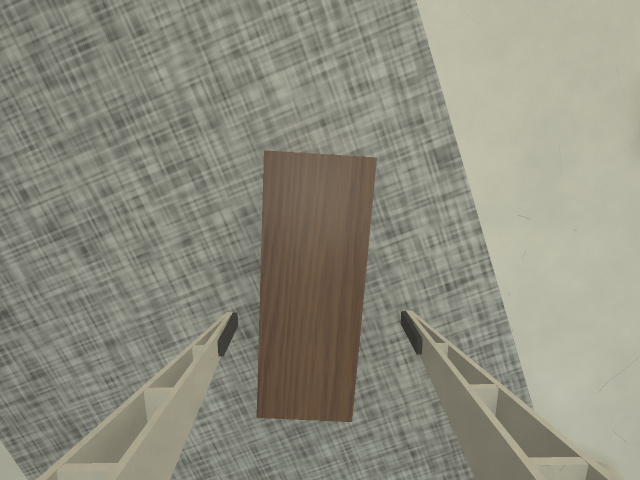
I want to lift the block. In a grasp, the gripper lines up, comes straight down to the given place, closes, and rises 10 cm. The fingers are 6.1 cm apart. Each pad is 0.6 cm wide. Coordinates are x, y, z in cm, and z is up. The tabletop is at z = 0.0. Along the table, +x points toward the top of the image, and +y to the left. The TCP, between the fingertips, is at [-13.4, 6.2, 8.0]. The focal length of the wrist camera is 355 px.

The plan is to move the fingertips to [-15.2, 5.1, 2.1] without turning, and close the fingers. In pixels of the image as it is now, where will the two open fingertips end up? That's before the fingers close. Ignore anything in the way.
[282, 302] and [393, 301]

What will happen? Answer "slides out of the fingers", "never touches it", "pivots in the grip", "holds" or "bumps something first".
bumps something first
